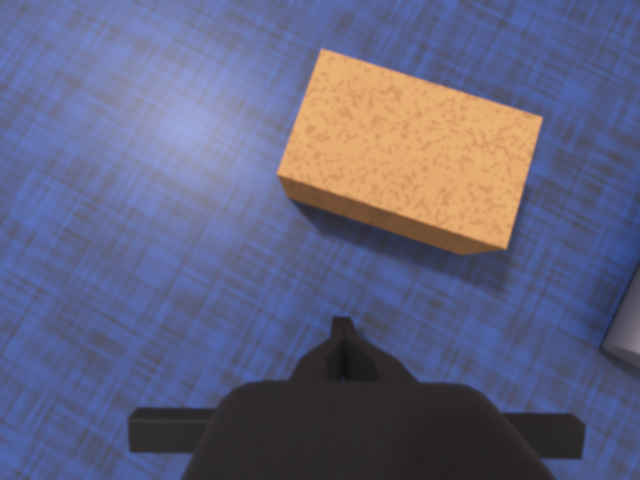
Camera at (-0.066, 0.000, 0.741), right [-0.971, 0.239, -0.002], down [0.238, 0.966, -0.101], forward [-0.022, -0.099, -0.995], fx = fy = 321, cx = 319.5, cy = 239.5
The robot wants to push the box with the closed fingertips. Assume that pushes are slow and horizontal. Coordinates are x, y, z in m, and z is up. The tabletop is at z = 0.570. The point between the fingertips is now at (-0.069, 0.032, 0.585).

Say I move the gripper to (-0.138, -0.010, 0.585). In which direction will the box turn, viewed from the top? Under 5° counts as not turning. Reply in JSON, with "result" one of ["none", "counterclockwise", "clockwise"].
{"result": "counterclockwise"}
